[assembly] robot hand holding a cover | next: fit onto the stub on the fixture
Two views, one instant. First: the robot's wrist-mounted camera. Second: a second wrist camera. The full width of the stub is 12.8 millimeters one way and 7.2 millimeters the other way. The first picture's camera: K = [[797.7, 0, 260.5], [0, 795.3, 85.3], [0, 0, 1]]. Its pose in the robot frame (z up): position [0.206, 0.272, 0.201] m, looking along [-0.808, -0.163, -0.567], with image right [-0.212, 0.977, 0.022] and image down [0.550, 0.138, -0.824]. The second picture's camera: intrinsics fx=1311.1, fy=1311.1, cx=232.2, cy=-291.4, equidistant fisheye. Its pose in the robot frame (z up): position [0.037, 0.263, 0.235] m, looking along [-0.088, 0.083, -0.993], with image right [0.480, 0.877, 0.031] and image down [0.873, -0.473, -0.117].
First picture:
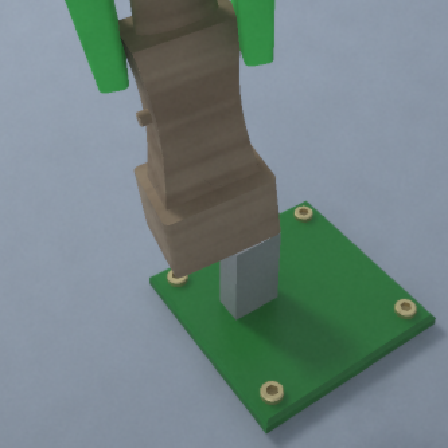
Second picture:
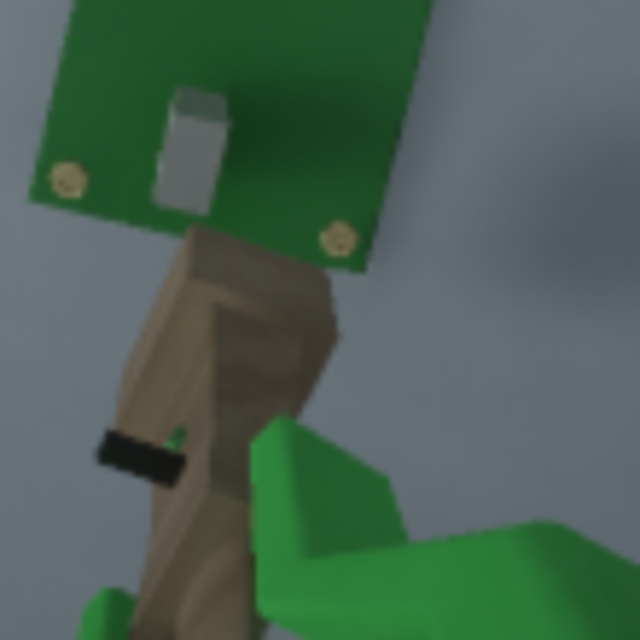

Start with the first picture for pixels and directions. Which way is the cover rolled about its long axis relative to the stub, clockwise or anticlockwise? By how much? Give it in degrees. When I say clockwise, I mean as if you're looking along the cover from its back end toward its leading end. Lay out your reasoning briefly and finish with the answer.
Across its leading end, its midline runs from [160, 249] to [263, 205]
Matched to the stub, that would run from [164, 255] to [258, 200]
So it's rolled about 9° clockwise
=> clockwise, 9 deg
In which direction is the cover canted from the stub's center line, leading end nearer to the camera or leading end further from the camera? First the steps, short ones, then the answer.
Leading end at [212, 227]
50 mm back along its center line: [179, 32]
If it were straight, that would be at [209, 21]
The difference has a component of 9.6 px nearer to the camera
At about 2.92 px/mm, that's 9.6 / 2.92 = 3.3 mm
Its back end leans asin(3.3 / 50) = 4° that way, so its leading end points further from the camera
=> further
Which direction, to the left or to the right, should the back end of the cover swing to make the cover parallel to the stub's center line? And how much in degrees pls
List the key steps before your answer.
Leading end at [212, 227]
50 mm back along its center line: [179, 32]
If it were straight, that would be at [209, 21]
The difference has a component of 29.4 px to the left
At about 5.79 px/mm, that's 29.4 / 5.79 = 5.1 mm
Its back end leans asin(5.1 / 50) = 6° that way, so its leading end points to the right
=> right, 6 deg
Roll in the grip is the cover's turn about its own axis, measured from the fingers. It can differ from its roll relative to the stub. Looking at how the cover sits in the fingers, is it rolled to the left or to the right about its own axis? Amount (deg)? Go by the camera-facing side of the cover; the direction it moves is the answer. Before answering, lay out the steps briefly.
Across its leading end, its midline runs from [160, 249] to [263, 205]
Square in the fingers, that would run from [156, 238] to [268, 216]
So it's rolled about 16° to the right
=> right, 16 deg
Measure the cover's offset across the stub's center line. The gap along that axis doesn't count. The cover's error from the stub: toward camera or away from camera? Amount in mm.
Toward camera, 14.9 mm.
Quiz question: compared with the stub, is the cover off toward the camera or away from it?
Toward it
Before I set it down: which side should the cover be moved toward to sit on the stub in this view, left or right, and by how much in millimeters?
Right, 8.3 millimeters
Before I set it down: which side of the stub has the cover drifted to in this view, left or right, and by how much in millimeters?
Left, 8.3 millimeters
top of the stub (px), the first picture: [250, 235]
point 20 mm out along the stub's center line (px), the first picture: [251, 171]
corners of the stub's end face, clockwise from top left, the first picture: [219, 237], [263, 215], [280, 233], [236, 255]
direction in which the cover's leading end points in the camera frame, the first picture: [0.08, 0.78, 0.62]
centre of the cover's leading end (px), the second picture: [224, 327]
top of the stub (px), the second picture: [191, 165]
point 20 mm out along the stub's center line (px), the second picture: [191, 203]
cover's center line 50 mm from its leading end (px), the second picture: [221, 574]
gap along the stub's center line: 17.4 mm
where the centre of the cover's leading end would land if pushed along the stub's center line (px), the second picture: [221, 283]
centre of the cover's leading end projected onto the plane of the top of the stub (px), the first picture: [213, 283]
